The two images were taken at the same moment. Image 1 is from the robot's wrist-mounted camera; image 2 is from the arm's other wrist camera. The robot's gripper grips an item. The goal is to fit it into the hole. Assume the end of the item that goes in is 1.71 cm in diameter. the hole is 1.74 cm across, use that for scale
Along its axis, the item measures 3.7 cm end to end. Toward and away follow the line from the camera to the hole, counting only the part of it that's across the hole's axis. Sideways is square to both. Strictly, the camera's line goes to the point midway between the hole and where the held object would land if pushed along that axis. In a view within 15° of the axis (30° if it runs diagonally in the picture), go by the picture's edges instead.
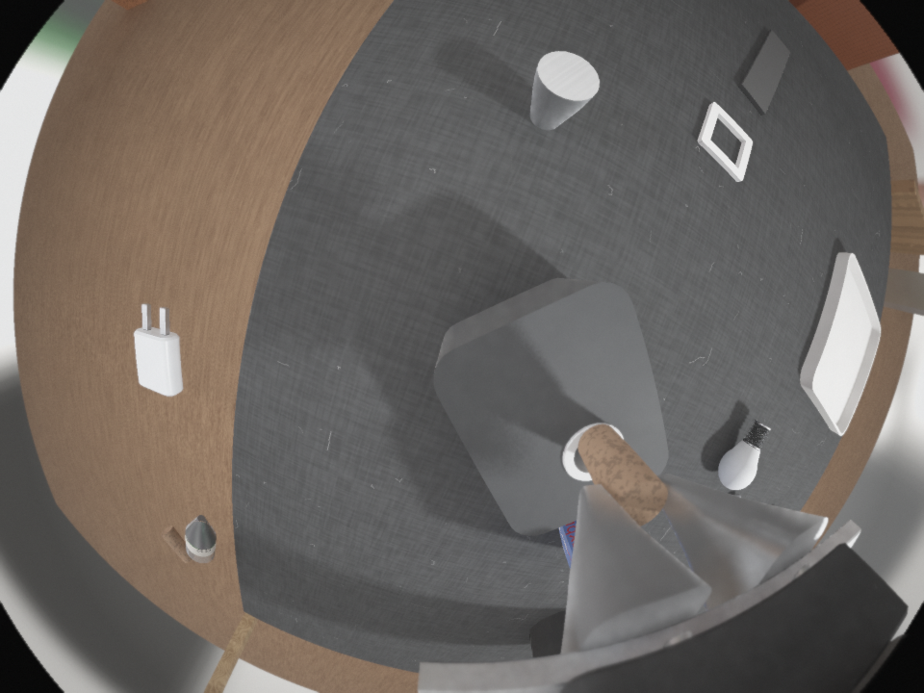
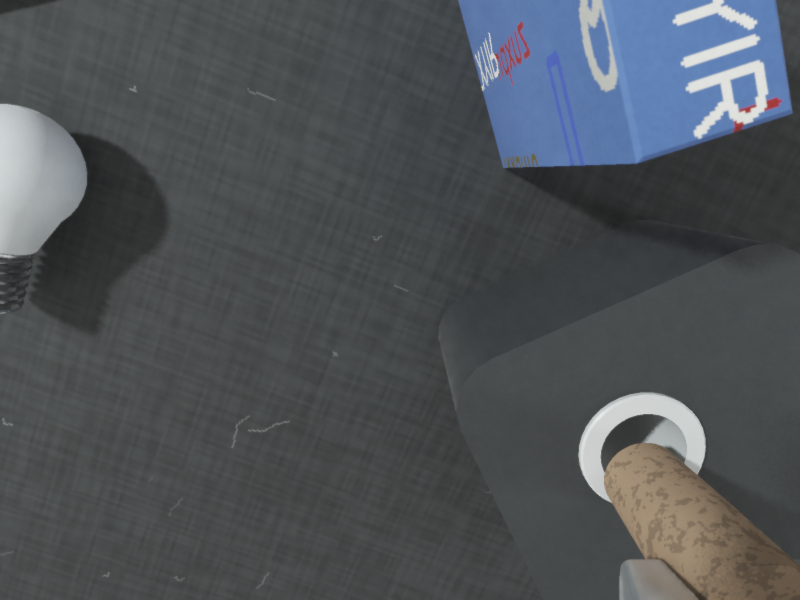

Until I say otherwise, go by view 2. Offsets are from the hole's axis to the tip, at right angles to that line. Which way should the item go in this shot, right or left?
It should go right.
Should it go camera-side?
Yes.
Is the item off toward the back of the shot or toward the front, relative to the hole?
Toward the back
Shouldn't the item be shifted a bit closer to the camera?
Yes
